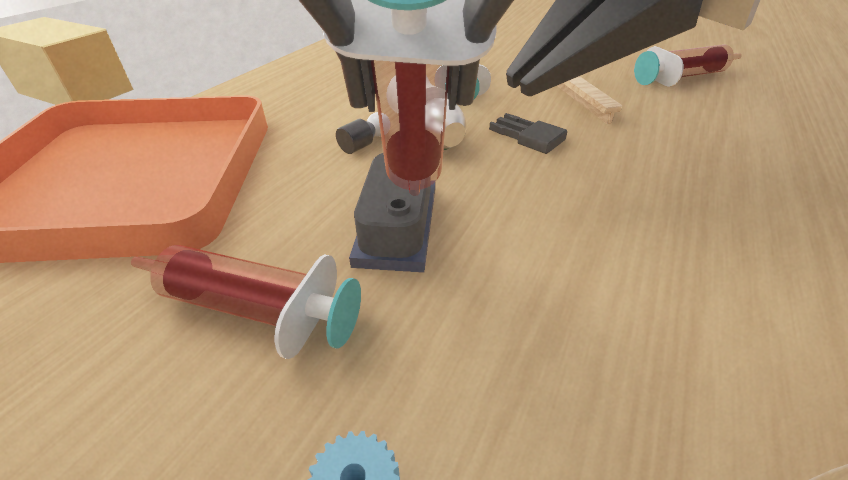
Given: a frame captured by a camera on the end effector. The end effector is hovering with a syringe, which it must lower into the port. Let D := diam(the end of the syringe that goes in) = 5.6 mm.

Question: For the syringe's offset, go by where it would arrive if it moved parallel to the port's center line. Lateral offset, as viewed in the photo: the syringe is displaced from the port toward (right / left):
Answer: Right

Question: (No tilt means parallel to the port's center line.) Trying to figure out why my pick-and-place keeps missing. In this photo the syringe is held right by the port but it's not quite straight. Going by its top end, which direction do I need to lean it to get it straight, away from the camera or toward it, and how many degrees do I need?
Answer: Away from the camera, 25°

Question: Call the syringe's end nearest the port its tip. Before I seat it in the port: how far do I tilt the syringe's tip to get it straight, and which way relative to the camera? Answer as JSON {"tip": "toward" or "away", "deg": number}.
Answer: {"tip": "toward", "deg": 25}

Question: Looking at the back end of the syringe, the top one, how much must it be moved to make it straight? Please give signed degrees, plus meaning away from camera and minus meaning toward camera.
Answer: +25°
